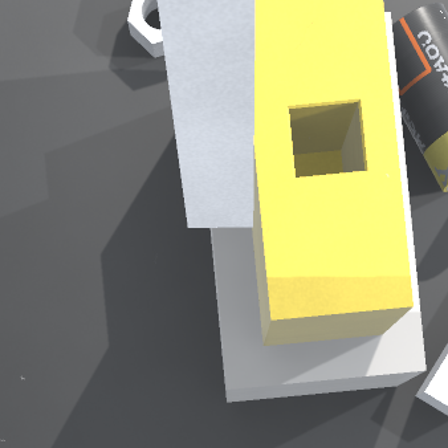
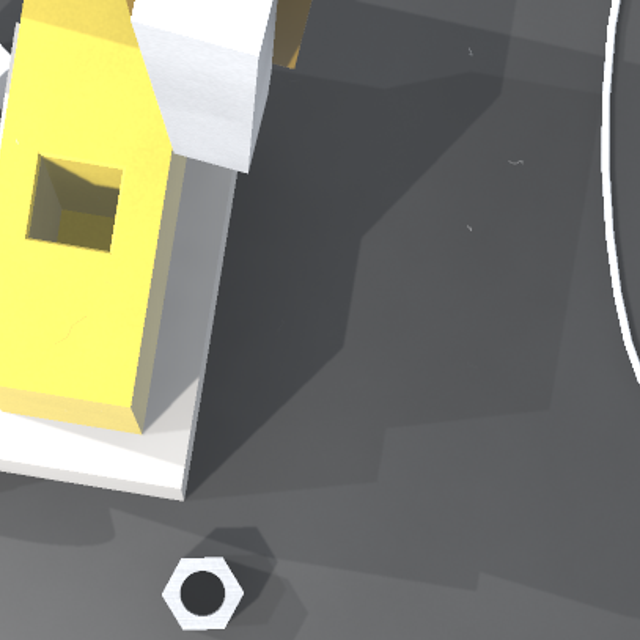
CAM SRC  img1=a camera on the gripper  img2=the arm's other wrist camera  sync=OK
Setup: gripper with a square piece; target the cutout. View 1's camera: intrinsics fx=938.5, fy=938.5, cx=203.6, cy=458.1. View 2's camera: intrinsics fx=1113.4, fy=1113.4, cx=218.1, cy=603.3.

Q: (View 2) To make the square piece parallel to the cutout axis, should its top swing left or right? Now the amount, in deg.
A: right, 3°
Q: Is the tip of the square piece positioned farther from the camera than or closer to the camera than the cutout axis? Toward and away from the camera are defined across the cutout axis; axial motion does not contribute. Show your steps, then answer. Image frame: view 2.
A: View 2: tip at (220, 123), cutout at (75, 202)
View 1: tip at (220, 197), cutout at (327, 138)
Let g be the gap along the axis, d the offset away from view 2's camera, and s the offset to the right in view 2
s ≈ 29.7 mm
In view 2 it looks 4.9 mm out along the axis: 0.33 g + 0.93 d - 0.18 s = 4.9
In view 1 it looks -18.0 mm out along the axis: 0.36 g - 0.72 d - 0.59 s = -18.0
Solving: g = 12.1 mm, d = 6.7 mm
So: farther
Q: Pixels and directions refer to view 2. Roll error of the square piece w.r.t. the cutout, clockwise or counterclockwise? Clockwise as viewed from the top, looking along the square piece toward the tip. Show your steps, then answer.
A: Across its tip, its midline runs from (183, 113) to (257, 134)
Matched to the cutout, that would run from (182, 117) to (258, 130)
So it's rolled about 5° clockwise
So: clockwise
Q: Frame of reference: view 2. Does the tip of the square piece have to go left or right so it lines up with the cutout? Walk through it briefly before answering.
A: Tip at (220, 123), cutout at (75, 202)
Gap along the axis ≈ 12.4 mm
Pushed straight in, it lands at (219, 149)
Its miss has a component of 150.1 px right
Scale that way ≈ 5.06 px/mm
Offset = 150.1 / 5.06 = 29.7 mm
So: left
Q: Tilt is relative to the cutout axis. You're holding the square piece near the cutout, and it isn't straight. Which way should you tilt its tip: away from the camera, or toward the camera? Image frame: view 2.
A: toward
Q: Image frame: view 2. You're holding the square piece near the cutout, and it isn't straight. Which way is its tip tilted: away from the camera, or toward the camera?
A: away
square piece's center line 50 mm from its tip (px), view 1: (211, 50)
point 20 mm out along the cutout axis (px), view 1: (337, 105)
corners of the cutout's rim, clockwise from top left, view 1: (288, 108), (358, 101), (365, 169), (295, 176)
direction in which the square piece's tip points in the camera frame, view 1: [0.05, 0.23, 0.97]
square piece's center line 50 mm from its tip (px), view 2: (216, 59)
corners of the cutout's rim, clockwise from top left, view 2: (40, 154), (122, 168), (109, 250), (27, 237)
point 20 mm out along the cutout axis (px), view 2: (62, 165)
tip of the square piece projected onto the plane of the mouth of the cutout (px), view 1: (220, 213)
